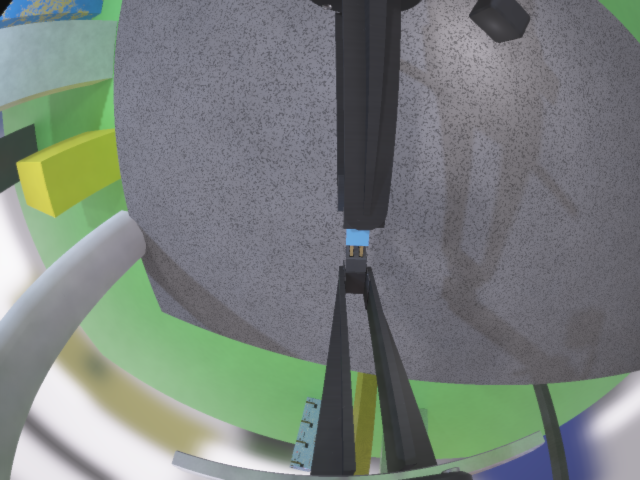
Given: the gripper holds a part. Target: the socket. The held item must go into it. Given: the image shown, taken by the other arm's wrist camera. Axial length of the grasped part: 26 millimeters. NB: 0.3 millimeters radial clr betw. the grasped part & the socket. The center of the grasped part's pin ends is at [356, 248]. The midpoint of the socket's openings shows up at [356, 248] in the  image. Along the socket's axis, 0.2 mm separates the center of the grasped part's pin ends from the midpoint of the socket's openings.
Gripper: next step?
It's lined up and straight, so slide it straight in.
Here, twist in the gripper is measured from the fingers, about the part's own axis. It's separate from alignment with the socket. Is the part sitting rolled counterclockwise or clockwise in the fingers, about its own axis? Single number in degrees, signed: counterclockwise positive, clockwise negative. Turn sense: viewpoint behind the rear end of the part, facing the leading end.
-9.2
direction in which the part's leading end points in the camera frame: [-0.01, 0.87, 0.49]
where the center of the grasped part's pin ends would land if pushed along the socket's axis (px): [356, 248]
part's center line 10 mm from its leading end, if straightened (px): [357, 231]
